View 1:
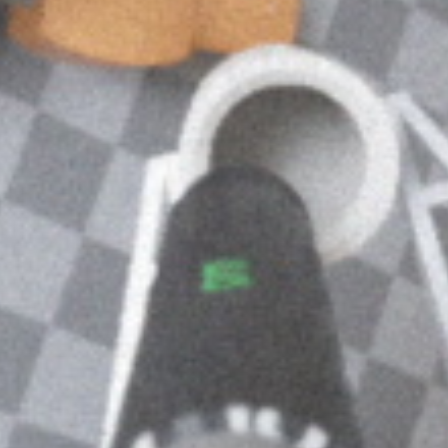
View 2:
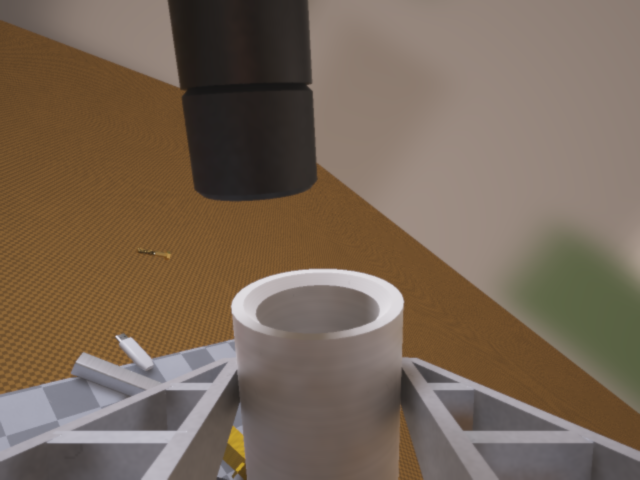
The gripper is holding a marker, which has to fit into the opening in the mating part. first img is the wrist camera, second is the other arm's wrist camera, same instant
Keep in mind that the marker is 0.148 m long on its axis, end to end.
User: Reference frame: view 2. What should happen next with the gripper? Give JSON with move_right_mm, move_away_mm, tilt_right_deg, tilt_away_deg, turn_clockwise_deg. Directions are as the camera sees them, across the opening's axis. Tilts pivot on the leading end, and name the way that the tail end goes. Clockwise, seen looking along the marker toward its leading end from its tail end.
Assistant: {"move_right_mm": 9.0, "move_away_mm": 4.4, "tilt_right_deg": 1, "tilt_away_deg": 2, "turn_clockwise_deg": 0}
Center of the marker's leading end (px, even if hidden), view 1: (239, 236)
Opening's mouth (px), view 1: (288, 164)
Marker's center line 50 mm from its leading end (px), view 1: (238, 327)
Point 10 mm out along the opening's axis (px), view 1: (291, 171)
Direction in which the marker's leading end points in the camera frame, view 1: [0.00, -0.13, 0.99]
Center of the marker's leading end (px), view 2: (257, 189)
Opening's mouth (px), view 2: (317, 297)
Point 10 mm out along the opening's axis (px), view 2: (315, 244)
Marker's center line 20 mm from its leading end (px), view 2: (243, 47)
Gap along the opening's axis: 2.05 cm
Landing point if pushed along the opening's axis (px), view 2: (265, 311)
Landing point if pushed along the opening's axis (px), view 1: (237, 216)
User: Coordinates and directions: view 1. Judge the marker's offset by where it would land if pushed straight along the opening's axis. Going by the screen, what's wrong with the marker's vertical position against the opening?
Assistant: It's low
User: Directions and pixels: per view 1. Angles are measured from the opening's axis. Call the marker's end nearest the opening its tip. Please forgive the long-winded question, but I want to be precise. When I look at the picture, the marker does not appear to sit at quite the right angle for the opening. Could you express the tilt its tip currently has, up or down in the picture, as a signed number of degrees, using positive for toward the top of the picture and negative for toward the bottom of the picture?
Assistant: +2°
